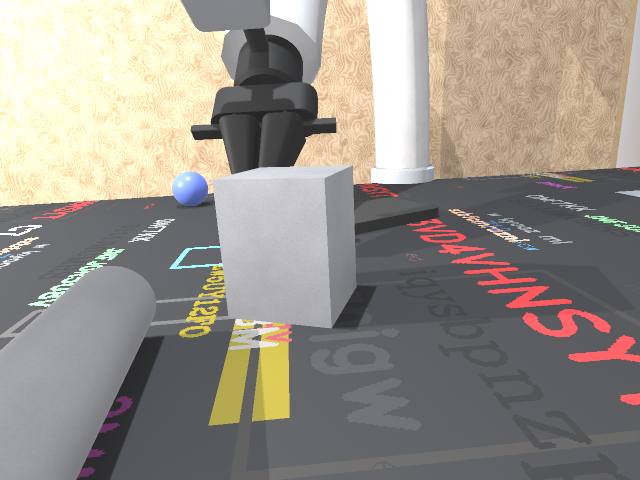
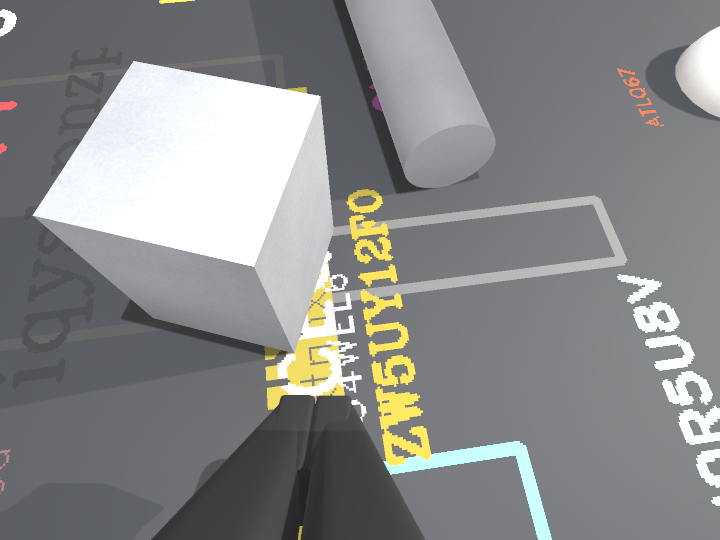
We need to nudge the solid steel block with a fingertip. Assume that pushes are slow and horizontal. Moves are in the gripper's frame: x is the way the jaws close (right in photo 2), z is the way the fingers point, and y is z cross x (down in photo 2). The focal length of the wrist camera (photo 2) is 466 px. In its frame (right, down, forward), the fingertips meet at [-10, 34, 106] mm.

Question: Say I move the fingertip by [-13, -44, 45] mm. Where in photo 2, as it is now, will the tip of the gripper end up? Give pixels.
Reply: [282, 192]

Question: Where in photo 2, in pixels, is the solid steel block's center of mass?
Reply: [223, 224]

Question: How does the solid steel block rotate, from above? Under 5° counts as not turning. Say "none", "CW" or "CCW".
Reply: CCW

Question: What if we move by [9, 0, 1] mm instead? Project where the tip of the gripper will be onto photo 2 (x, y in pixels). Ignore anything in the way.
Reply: [355, 419]

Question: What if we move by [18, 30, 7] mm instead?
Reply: [390, 499]

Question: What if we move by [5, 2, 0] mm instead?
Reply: [339, 429]

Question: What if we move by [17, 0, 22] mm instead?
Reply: [388, 368]
